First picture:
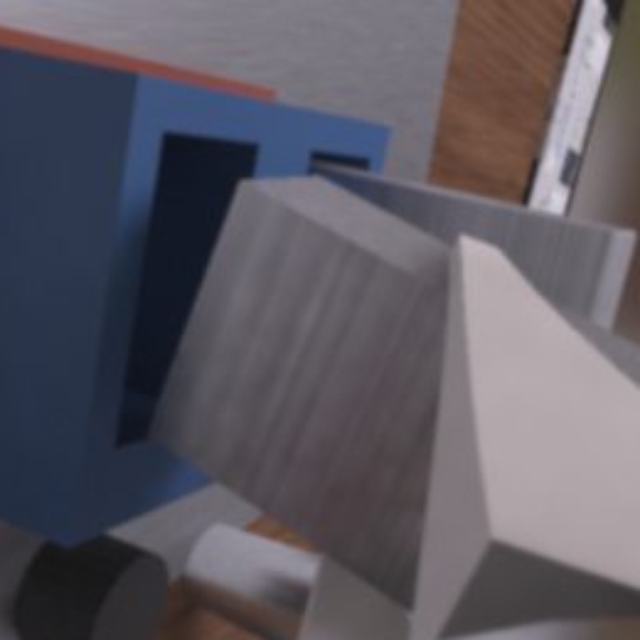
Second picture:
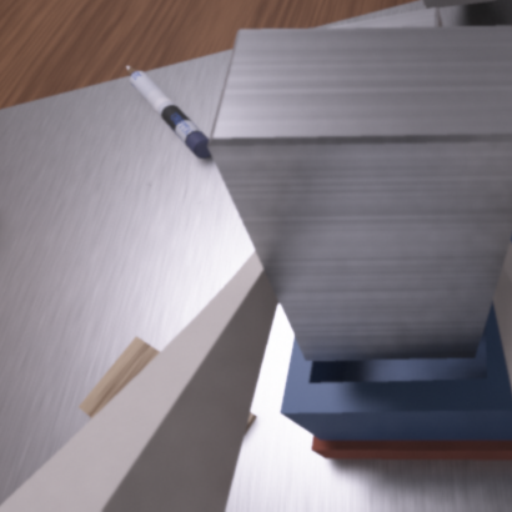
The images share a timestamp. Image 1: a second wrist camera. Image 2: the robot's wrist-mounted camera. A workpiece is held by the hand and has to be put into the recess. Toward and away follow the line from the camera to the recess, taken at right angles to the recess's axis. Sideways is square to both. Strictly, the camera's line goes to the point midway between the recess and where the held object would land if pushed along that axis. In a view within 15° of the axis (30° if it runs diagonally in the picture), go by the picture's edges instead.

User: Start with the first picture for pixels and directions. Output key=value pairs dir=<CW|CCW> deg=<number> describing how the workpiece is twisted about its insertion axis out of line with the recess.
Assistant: dir=CCW deg=4
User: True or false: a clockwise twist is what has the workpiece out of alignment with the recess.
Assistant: False
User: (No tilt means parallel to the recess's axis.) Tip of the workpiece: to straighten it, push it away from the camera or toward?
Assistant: Away
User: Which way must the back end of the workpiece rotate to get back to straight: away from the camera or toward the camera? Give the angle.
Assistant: Toward the camera, 2°
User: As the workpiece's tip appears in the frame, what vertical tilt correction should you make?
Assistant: Tip tilted down
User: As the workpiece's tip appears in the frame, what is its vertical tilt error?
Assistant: Tip tilted up
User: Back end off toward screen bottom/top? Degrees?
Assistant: Toward screen bottom, 14°
